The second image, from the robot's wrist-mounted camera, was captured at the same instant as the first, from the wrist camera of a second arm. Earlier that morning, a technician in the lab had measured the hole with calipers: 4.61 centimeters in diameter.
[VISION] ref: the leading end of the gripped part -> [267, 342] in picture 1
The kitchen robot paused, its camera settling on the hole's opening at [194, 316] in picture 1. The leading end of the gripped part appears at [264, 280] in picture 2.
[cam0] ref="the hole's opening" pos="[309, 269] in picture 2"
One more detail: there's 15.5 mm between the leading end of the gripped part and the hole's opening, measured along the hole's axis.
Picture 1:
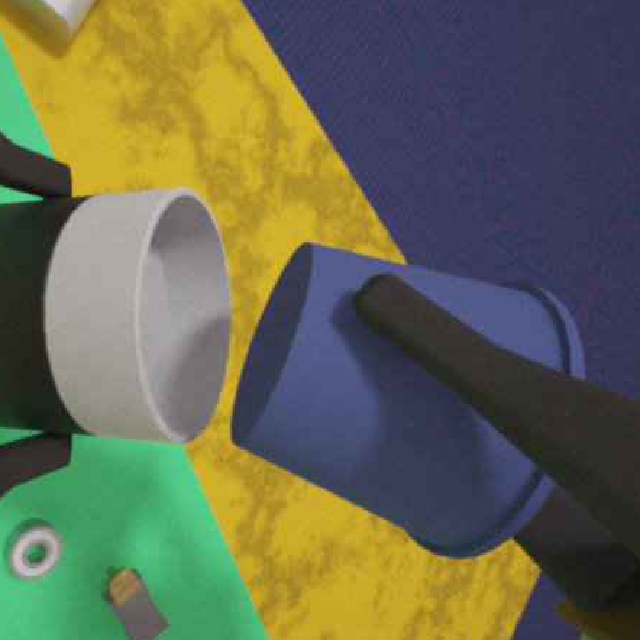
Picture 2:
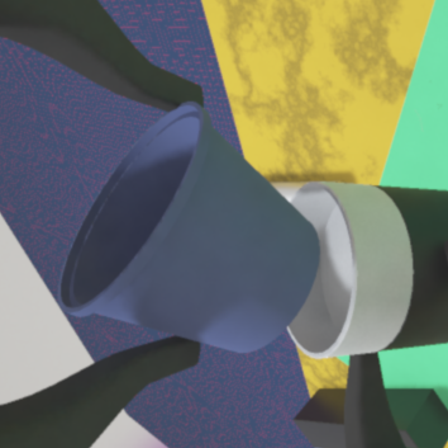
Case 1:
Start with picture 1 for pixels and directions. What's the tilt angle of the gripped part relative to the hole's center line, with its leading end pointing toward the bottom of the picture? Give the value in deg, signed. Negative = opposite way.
-19
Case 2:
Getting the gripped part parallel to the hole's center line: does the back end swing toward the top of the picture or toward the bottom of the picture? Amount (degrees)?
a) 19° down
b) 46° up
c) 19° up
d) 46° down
c
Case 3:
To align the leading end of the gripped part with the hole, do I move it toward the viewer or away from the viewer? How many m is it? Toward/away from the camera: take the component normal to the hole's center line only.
0.0039 m away
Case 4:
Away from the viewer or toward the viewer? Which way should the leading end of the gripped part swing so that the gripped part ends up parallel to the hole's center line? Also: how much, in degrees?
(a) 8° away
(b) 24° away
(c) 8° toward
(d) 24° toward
b
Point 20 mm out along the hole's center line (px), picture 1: [297, 316]
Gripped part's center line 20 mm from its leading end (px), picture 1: [372, 379]
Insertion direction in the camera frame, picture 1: [-0.93, -0.01, 0.36]
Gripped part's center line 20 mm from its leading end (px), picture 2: [201, 244]
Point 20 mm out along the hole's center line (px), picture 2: [240, 270]
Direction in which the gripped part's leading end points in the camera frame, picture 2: [0.67, 0.47, 0.57]
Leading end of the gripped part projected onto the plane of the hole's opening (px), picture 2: [318, 278]
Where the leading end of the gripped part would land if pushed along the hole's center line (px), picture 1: [186, 340]
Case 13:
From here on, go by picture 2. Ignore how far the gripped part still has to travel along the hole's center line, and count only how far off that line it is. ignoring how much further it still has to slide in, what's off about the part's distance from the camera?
it's too close
